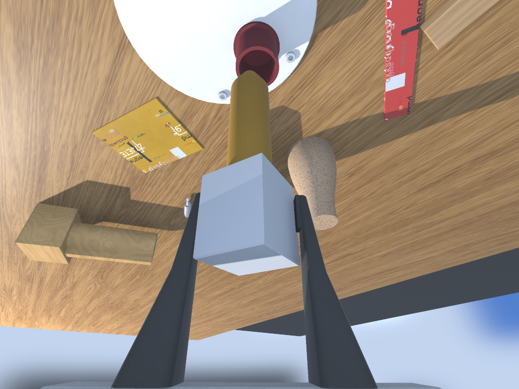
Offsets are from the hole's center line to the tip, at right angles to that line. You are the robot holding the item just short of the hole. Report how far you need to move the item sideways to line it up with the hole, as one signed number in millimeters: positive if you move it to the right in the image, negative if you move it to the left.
+4.3 mm

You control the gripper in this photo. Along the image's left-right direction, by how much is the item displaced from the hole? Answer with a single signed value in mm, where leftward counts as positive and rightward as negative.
+4.3 mm

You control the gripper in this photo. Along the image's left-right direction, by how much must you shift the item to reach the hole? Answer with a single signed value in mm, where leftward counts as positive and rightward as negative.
-4.3 mm

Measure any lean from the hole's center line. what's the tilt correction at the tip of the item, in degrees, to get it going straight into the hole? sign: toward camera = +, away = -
-5°

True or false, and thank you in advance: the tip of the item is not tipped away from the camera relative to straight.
True

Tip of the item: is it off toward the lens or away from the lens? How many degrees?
Toward the lens, 5°
